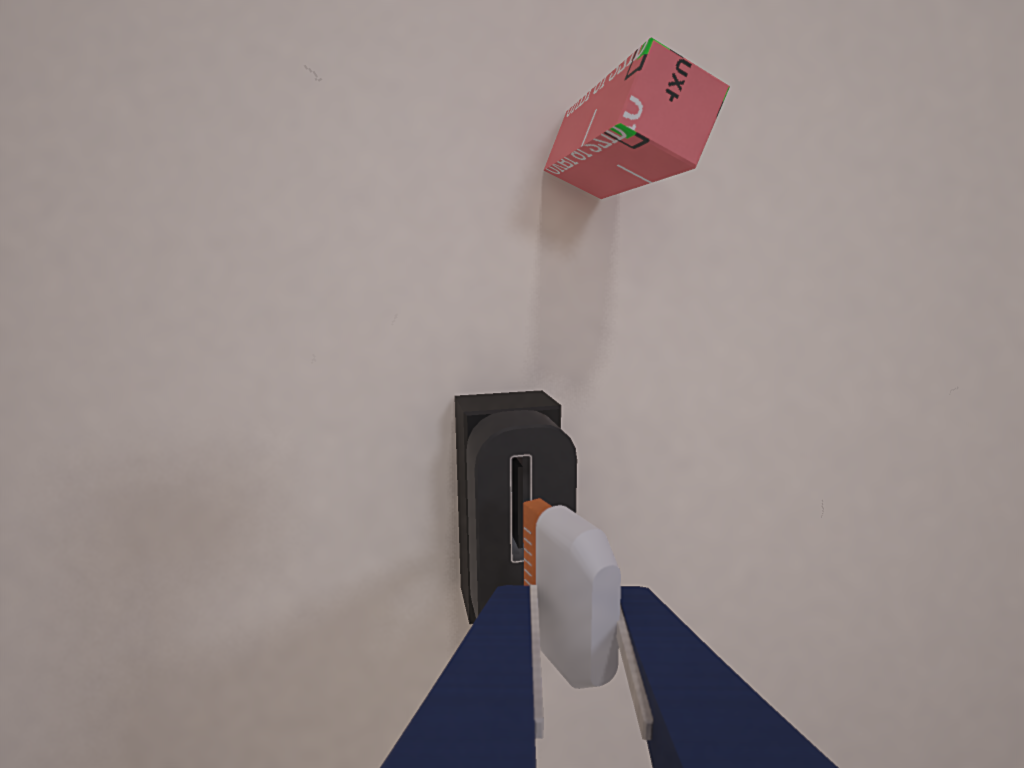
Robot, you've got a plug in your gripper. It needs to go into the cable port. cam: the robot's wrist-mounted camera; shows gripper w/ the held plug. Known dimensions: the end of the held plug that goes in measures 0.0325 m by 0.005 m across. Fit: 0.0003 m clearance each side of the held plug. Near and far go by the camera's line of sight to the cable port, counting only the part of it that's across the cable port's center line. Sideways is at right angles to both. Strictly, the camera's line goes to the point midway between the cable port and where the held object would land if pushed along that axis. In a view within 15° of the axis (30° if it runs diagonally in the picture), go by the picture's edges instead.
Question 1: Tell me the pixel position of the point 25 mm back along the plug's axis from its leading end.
[592, 615]
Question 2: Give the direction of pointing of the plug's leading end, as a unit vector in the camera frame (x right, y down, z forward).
[-0.47, -0.17, 0.86]
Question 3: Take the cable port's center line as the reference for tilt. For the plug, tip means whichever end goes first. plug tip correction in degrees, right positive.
14
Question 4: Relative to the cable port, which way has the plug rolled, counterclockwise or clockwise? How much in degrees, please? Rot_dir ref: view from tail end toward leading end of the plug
0°
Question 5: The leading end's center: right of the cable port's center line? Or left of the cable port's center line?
Left
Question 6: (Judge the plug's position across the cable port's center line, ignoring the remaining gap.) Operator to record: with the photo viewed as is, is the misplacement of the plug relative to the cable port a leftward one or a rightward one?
Leftward
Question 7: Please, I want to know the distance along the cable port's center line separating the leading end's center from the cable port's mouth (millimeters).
23.9 mm
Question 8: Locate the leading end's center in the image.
[532, 560]
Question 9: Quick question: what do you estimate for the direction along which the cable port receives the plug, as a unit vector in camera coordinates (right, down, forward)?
[-0.23, -0.21, 0.95]
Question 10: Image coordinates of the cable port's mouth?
[521, 509]
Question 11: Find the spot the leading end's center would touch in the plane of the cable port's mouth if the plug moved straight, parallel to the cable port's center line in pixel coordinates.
[510, 517]
